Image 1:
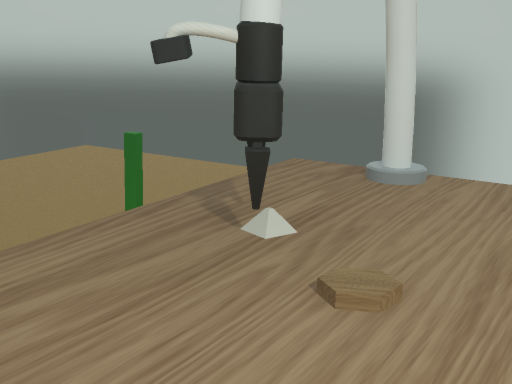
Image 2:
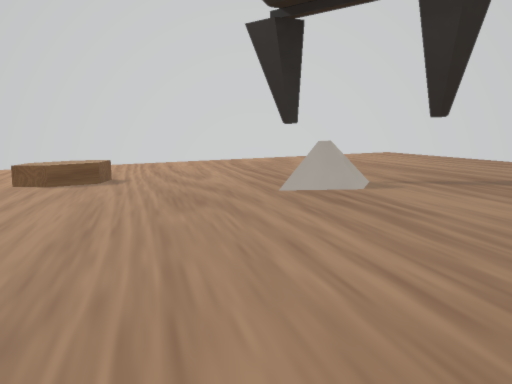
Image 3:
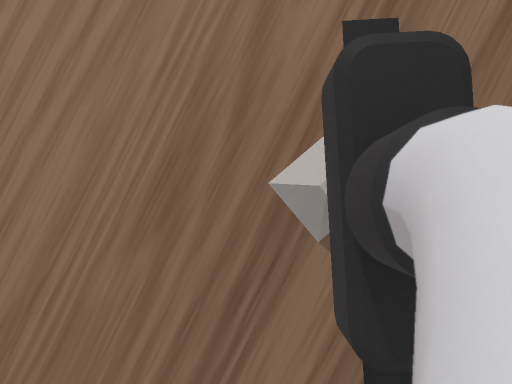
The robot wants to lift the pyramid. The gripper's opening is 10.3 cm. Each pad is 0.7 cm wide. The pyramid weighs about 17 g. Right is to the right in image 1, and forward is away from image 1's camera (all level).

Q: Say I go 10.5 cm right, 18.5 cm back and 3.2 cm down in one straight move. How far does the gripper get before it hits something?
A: About 14.2 cm
